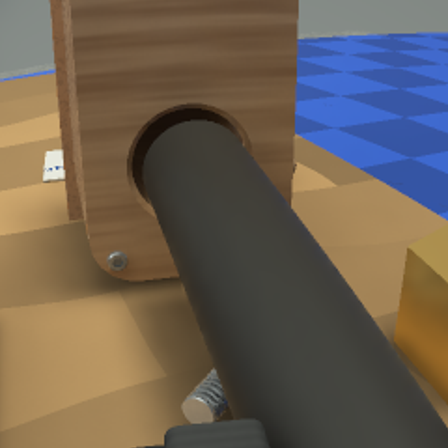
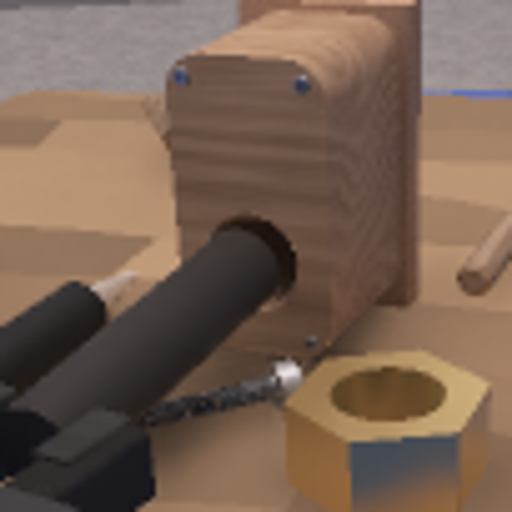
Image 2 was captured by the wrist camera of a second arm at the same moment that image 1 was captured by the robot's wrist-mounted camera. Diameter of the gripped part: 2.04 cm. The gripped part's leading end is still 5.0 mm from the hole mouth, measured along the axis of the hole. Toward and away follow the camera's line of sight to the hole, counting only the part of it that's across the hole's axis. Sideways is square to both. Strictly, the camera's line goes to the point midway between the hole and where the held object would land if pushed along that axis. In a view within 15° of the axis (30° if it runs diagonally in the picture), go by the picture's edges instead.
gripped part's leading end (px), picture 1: (195, 170)
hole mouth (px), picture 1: (191, 165)
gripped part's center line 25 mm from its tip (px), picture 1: (227, 226)
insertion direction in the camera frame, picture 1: [-0.18, -0.58, 0.79]
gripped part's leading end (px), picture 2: (242, 267)
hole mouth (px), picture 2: (252, 263)
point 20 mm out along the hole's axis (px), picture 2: (213, 293)
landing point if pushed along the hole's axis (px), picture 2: (251, 260)
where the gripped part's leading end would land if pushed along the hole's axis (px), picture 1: (190, 162)

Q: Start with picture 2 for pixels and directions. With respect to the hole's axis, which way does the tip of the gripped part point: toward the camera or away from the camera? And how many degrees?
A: 2° toward

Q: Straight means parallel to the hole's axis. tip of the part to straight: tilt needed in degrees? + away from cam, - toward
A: +2°

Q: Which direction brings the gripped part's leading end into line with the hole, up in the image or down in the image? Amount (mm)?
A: 1 mm down

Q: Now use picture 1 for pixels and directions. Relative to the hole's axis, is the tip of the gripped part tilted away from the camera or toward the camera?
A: toward

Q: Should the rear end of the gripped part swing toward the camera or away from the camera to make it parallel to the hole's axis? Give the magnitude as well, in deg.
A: 2° toward
